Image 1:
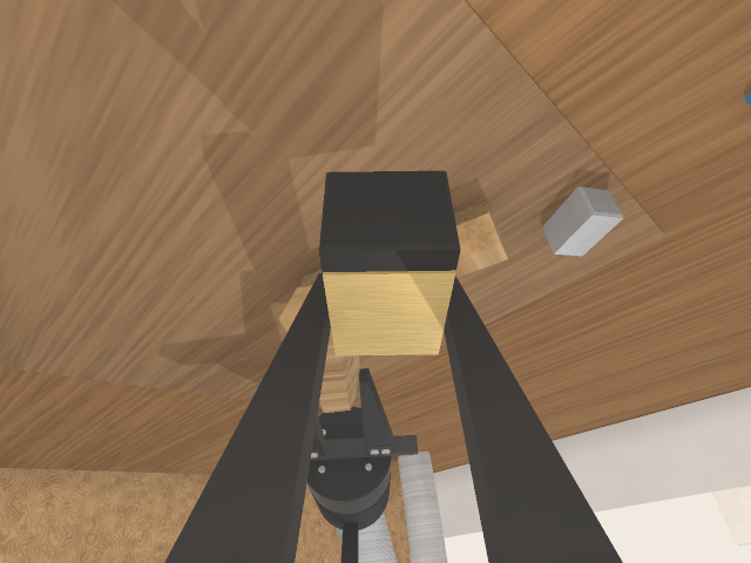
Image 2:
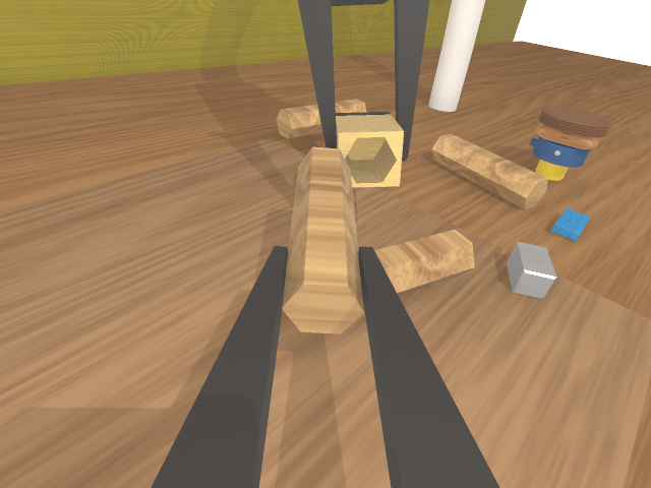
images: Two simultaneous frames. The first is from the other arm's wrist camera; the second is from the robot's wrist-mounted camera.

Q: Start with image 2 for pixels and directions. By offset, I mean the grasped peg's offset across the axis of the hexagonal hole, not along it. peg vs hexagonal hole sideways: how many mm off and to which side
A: 26 mm, left

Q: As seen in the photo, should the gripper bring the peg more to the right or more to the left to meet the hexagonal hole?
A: It should bring it more to the right.

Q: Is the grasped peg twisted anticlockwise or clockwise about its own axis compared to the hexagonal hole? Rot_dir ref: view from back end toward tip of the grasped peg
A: clockwise

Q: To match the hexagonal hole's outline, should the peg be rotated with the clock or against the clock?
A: against

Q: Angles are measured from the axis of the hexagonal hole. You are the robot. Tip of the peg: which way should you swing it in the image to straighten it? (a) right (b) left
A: b

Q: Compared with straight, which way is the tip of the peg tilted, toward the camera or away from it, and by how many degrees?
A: Toward the camera, 9°

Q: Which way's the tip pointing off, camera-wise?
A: Toward the camera.

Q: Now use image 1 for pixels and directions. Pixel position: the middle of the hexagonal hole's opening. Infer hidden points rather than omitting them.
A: [385, 317]

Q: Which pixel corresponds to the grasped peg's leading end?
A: [317, 315]

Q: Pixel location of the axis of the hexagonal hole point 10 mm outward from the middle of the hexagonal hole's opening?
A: [385, 332]

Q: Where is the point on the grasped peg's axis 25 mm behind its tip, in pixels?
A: [323, 339]

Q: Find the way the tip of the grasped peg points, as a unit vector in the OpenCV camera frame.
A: [0.01, -0.49, -0.87]

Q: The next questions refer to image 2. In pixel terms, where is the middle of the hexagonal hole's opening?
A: [370, 160]

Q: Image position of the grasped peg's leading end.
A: [324, 169]

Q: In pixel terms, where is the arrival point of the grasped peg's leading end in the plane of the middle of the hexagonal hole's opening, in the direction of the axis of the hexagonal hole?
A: [324, 167]

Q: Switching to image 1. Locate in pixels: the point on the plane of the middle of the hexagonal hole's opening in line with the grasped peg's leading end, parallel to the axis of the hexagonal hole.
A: [317, 311]
